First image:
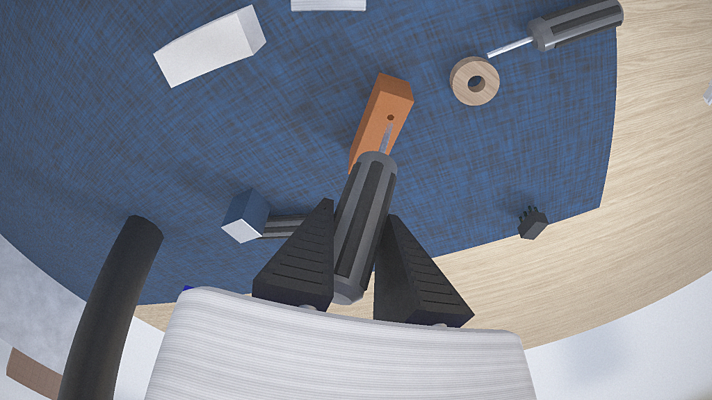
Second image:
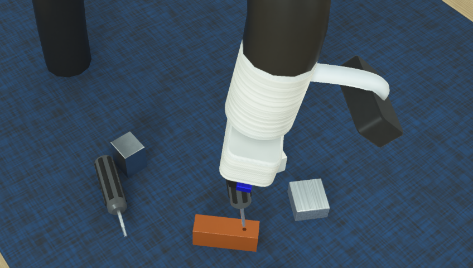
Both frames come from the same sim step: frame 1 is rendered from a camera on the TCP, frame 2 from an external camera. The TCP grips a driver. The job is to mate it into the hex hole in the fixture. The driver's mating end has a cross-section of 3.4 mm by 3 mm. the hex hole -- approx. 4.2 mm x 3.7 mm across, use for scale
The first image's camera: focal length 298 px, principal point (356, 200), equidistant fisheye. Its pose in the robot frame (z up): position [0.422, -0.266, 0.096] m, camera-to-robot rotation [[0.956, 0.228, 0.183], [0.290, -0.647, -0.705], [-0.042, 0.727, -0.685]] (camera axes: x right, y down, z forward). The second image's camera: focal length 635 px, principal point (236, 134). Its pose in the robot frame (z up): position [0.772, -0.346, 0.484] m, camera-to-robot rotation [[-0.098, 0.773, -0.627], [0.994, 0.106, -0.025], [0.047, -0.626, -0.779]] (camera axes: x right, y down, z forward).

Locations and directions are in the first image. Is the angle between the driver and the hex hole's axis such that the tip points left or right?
right
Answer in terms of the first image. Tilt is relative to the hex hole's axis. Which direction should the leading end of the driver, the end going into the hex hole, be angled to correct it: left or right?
left
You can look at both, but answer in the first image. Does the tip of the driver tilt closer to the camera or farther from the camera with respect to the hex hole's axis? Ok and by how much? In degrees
closer, 4°
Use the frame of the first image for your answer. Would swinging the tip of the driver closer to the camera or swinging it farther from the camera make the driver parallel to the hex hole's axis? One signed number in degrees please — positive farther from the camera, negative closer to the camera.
4
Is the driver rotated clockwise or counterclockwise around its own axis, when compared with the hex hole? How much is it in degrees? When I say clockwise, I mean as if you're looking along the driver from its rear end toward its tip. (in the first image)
Hard to tell from this view: probably between 17° clockwise and 28° counterclockwise. A closer look or another angle would help.
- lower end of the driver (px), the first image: (390, 124)
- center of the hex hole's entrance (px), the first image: (390, 117)
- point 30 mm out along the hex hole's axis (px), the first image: (393, 149)
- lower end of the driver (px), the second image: (243, 225)
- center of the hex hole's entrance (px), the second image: (244, 229)
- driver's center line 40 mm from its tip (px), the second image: (240, 195)
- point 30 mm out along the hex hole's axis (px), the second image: (246, 212)
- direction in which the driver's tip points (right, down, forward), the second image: [0.09, 0.77, 0.63]
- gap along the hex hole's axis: 5.9 mm
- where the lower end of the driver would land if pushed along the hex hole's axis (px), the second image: (243, 228)
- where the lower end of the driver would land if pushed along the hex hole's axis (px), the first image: (389, 118)
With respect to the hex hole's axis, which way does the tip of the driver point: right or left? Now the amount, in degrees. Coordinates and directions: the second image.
right, 9°
